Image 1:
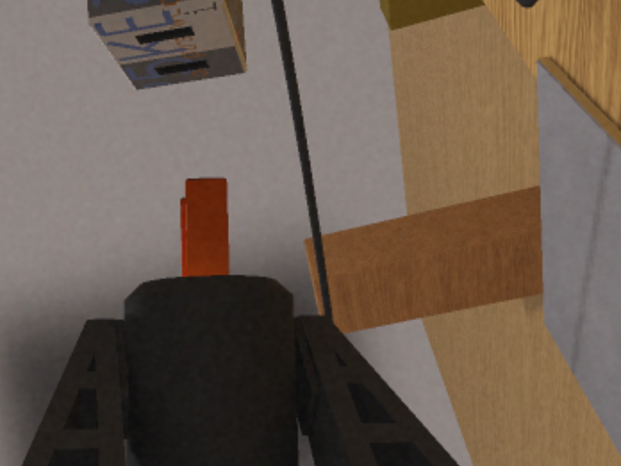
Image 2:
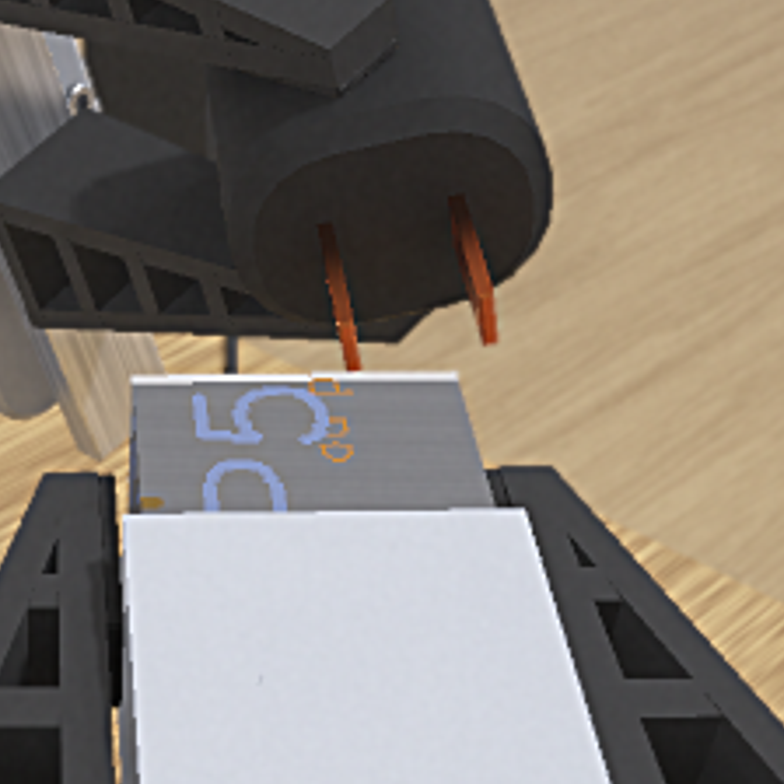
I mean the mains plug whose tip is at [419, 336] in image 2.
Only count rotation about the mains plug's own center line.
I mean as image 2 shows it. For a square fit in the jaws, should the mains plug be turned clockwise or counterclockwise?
Counterclockwise
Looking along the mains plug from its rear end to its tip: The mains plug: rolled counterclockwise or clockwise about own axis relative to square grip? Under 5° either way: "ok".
ok
